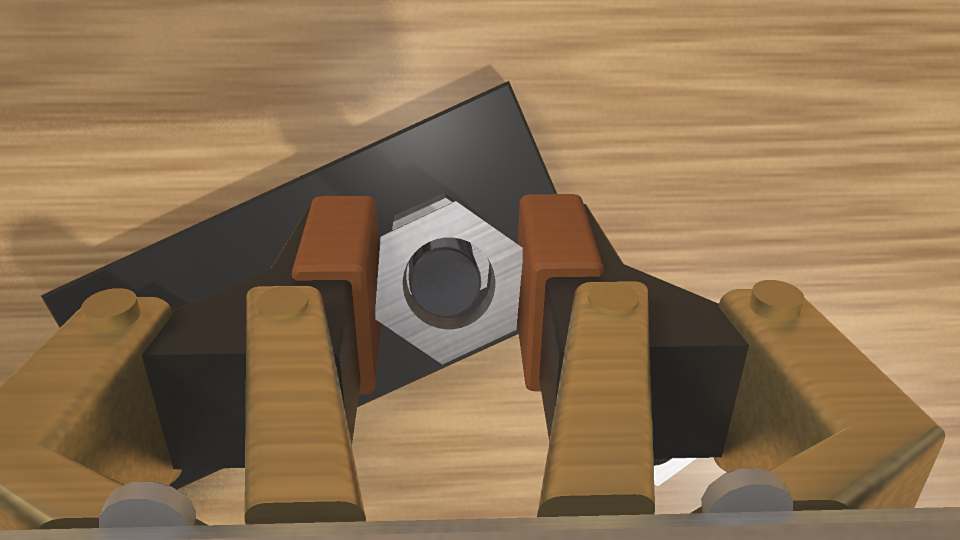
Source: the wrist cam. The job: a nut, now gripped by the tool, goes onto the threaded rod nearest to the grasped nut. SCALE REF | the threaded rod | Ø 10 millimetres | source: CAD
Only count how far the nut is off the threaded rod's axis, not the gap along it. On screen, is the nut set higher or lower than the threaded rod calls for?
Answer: higher
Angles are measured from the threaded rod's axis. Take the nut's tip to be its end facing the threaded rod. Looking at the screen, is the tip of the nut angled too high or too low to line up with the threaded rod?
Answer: Too low
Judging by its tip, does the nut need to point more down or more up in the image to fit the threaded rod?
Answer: up
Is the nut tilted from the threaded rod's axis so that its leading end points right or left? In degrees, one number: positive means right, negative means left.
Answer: 2
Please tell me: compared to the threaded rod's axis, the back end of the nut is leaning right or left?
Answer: Left
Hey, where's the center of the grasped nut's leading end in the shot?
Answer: (449, 276)
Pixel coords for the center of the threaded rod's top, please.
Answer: (445, 283)
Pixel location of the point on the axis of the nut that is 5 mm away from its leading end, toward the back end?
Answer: (449, 280)
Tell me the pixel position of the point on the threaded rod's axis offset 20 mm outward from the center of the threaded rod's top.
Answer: (451, 321)
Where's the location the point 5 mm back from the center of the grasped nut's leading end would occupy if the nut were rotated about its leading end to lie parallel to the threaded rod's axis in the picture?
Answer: (450, 284)
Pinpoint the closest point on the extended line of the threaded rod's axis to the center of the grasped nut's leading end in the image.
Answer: (448, 298)
